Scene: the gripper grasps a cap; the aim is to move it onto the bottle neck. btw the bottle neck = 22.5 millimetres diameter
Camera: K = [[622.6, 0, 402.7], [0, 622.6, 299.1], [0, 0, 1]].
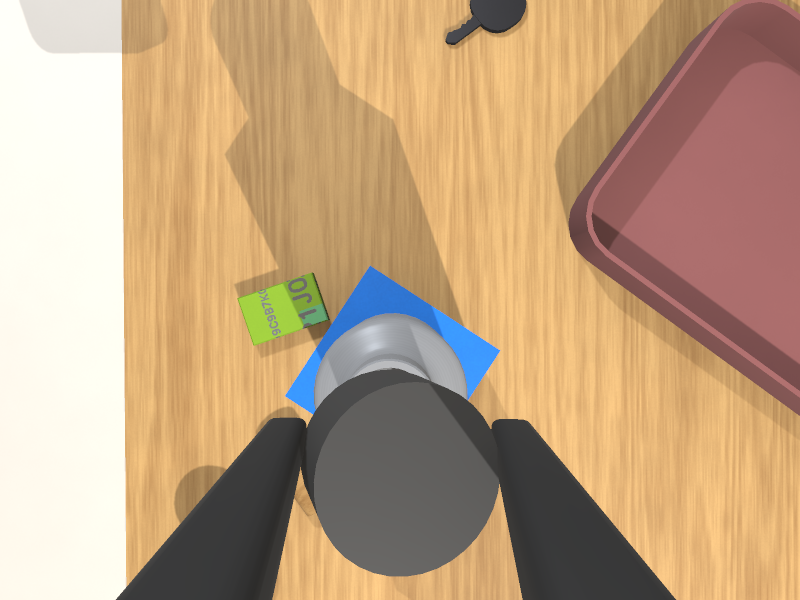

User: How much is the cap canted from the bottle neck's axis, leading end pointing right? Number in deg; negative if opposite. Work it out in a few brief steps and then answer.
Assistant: Leading end at [384, 453]
10 mm back along its center line: [402, 470]
If it were straight, that would be at [383, 470]
The difference has a component of 18.9 px right
At about 6.88 px/mm, that's 18.9 / 6.88 = 2.7 mm
Its tail end leans asin(2.7 / 10) = 16° that way, so its leading end points left
So: -16
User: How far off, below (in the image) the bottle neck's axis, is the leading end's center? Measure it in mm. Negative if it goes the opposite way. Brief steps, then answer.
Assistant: Leading end at [384, 453], bottle neck at [389, 407]
Gap along the axis ≈ 43.6 mm
Pushed straight on, it lands at [389, 406]
Its miss has a component of 1.5 px up in the image
Scale that way ≈ 4.32 px/mm
Offset = 1.5 / 4.32 = 0.3 mm
So: -0.3
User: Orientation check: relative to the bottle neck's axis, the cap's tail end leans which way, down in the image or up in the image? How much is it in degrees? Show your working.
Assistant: Leading end at [384, 453]
10 mm back along its center line: [402, 470]
If it were straight, that would be at [383, 470]
The difference has a component of 0.7 px down in the image
At about 6.87 px/mm, that's 0.7 / 6.87 = 0.1 mm
Its tail end leans asin(0.1 / 10) = 1° that way, so its leading end points up in the image
So: Down, 1 degree
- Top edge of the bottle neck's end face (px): [389, 360]
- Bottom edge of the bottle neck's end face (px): [389, 454]
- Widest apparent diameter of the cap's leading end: 171 px
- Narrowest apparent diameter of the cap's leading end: 157 px
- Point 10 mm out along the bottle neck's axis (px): [388, 415]
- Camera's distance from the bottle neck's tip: 14.6 cm
